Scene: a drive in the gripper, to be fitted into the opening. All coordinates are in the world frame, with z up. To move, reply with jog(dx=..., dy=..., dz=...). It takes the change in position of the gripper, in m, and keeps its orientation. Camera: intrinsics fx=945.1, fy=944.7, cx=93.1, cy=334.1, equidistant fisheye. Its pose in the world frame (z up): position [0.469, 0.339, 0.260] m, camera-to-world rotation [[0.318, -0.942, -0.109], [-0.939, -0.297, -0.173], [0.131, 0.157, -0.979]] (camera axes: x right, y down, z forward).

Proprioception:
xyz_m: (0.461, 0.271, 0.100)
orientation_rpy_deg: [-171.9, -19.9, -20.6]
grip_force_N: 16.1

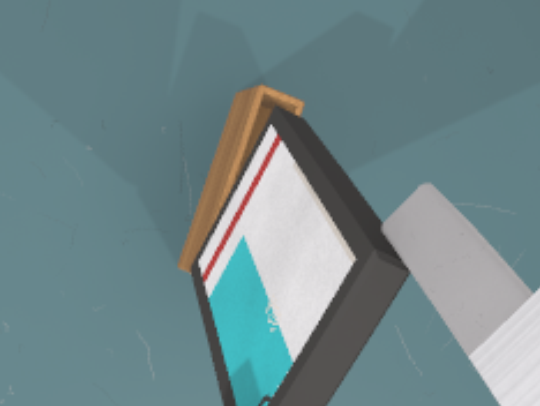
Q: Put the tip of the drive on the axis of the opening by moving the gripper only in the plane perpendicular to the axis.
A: jog(dx=0.003, dy=-0.004, dz=0.000)
